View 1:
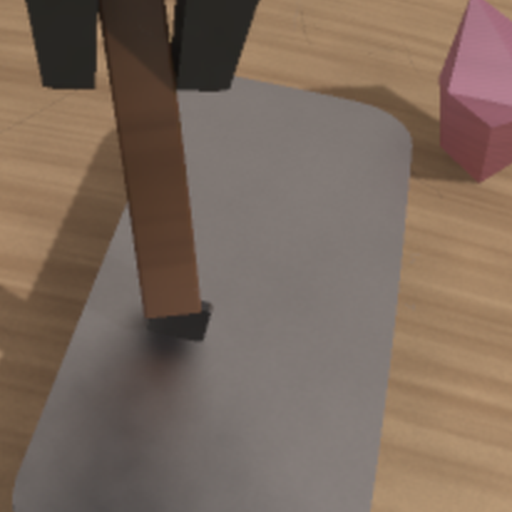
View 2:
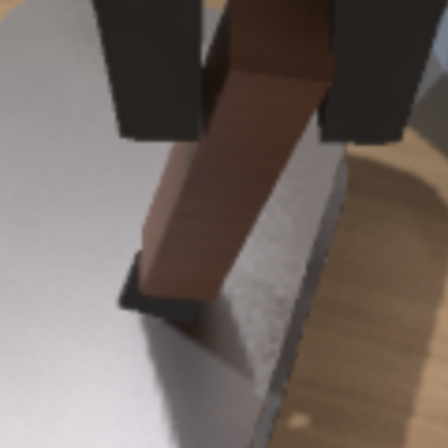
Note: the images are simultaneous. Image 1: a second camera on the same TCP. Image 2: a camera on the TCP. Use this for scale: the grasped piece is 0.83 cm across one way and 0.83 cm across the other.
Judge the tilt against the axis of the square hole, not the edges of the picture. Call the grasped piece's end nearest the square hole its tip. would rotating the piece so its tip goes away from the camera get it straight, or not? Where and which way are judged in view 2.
no
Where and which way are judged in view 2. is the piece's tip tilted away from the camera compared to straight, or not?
yes
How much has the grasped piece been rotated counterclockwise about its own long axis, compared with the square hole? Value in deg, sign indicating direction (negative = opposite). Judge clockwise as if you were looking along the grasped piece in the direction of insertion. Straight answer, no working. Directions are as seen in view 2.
16
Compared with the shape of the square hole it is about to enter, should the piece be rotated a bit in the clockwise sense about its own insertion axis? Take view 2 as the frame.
Yes
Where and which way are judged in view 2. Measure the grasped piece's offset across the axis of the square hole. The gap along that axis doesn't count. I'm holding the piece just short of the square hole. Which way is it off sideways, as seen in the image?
Right.
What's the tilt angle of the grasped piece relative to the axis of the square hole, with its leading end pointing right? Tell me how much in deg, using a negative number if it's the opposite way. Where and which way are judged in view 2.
-9
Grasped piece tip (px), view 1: (171, 301)
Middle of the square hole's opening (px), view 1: (180, 316)
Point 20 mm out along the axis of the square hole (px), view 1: (191, 212)
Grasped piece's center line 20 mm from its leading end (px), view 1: (155, 174)
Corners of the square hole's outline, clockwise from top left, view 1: (158, 291), (214, 303), (202, 343), (144, 330)
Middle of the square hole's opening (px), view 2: (164, 286)
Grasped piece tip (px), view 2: (179, 262)
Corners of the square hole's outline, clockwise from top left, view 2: (137, 248), (213, 265), (192, 325), (114, 307)
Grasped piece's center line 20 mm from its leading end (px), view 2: (215, 181)
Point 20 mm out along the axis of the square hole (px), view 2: (164, 162)
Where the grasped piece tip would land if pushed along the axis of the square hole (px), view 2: (179, 283)
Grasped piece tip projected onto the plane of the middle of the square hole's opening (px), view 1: (169, 318)
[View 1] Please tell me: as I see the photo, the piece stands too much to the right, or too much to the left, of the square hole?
Too much to the left
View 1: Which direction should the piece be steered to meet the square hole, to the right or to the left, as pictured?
It should be steered to the right.
